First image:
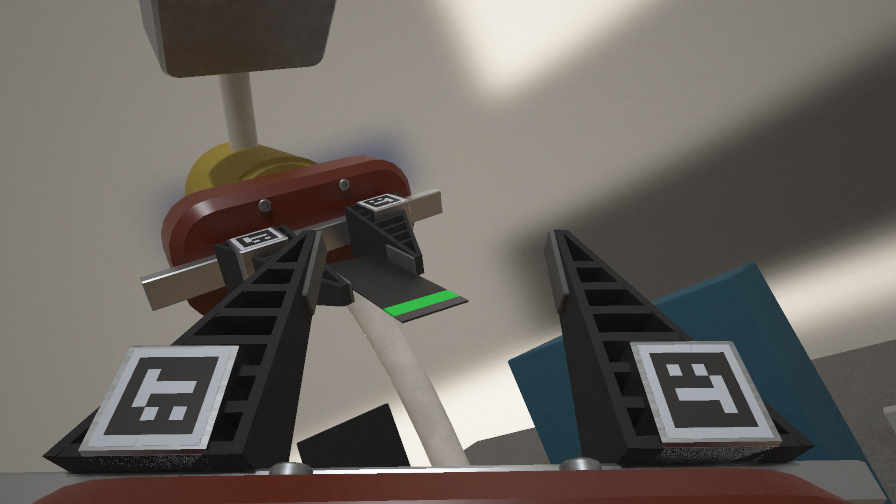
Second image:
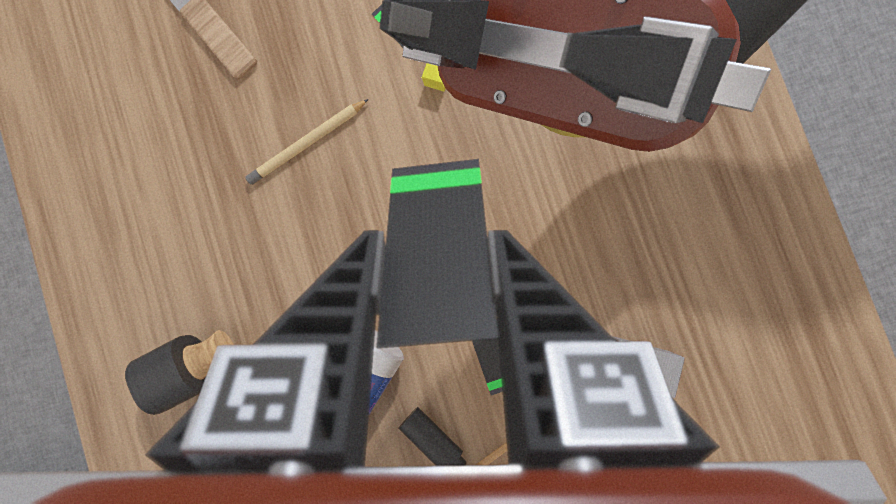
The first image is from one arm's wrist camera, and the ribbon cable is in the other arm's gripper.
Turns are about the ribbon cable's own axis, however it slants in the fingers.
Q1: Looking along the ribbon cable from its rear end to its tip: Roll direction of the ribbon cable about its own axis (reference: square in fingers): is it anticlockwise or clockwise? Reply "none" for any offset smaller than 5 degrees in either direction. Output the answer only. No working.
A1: anticlockwise
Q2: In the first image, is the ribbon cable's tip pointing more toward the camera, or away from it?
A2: toward
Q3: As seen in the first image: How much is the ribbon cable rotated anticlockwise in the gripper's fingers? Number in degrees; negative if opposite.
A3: -8
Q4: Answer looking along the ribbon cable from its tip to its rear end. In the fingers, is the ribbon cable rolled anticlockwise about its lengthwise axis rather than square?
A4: no
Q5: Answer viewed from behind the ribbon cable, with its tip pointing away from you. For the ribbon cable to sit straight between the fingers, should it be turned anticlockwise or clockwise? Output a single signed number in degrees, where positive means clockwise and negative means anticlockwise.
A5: 8
